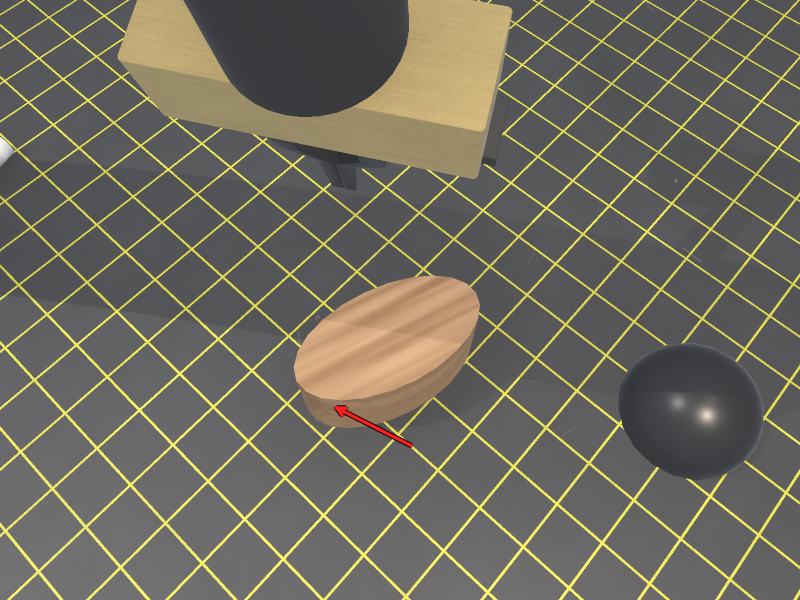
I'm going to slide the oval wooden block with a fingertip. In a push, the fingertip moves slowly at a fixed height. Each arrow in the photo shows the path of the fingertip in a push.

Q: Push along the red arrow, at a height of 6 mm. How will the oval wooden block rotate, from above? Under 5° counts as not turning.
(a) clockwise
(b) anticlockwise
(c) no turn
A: a
